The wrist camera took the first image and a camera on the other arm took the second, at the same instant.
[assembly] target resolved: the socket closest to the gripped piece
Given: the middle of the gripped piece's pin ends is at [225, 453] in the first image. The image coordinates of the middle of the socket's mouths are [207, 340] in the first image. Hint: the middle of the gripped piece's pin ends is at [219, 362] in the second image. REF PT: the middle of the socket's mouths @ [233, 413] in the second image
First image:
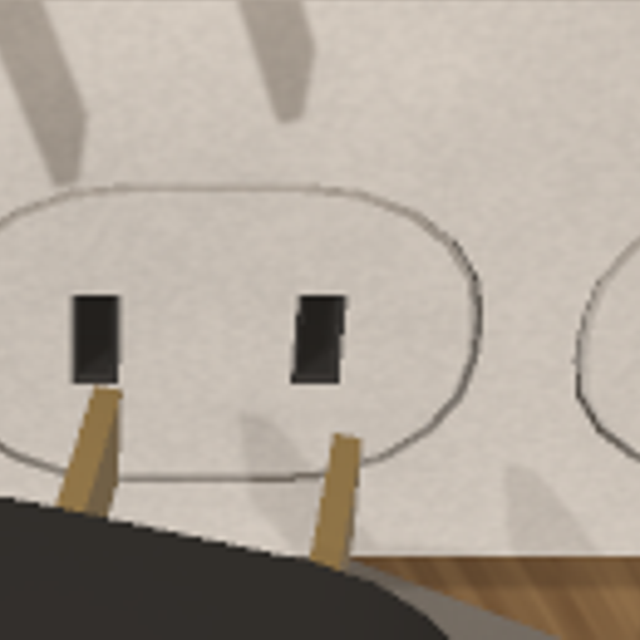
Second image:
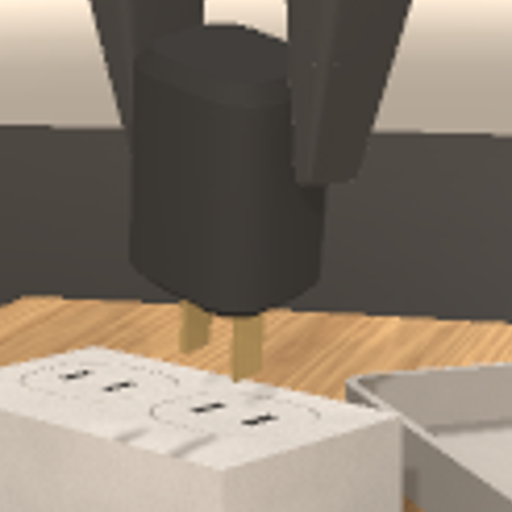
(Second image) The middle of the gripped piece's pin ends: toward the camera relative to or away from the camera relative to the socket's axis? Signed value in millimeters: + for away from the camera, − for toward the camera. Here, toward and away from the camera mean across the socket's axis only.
-2.1
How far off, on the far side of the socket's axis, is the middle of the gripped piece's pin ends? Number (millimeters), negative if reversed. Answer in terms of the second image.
-2.1
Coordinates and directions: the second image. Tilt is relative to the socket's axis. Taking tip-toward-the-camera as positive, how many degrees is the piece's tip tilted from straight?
-17.5 degrees
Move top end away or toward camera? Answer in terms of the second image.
away
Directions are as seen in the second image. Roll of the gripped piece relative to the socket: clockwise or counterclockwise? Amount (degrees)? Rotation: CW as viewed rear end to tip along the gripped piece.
0.0°
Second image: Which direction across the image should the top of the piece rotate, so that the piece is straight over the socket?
Left
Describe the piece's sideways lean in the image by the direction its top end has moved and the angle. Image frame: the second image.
Right, 3.2°
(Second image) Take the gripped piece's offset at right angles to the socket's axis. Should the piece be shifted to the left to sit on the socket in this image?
No
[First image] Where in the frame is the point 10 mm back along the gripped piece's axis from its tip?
[189, 597]
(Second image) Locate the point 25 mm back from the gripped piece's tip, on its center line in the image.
[226, 236]
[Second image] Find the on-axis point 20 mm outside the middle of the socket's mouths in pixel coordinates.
[232, 304]
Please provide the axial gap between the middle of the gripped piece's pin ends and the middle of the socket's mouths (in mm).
9.9 mm
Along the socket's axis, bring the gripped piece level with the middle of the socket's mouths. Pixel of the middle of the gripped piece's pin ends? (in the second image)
[220, 417]
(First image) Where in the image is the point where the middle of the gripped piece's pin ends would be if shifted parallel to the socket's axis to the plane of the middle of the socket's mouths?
[212, 302]
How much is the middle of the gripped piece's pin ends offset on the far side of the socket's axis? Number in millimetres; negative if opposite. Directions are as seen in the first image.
-3.1
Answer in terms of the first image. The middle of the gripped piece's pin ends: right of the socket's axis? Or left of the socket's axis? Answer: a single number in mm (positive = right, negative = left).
0.5
